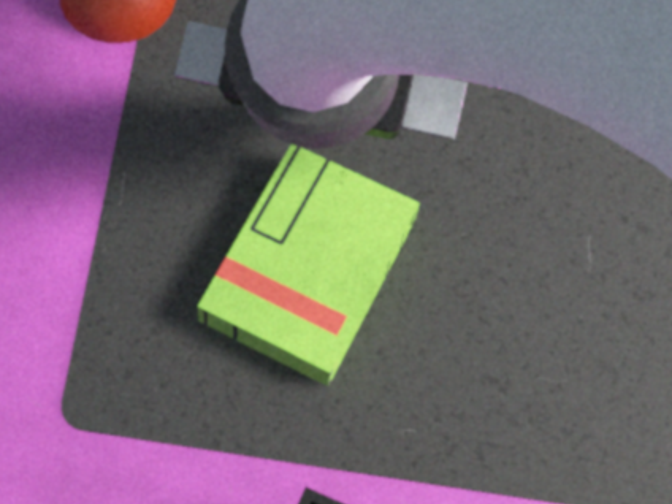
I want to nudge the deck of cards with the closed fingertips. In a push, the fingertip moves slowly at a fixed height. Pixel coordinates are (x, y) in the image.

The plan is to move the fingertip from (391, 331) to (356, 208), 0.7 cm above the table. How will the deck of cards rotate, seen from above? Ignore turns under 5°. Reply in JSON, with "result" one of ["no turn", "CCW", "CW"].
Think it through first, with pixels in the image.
In the image, it goes mostly up.
The center of mass is at (309, 261).
The push's line passes right of the center of mass.
Pushing up, right of the center of mass, turns it counterclockwise.
Answer: {"result": "CCW"}
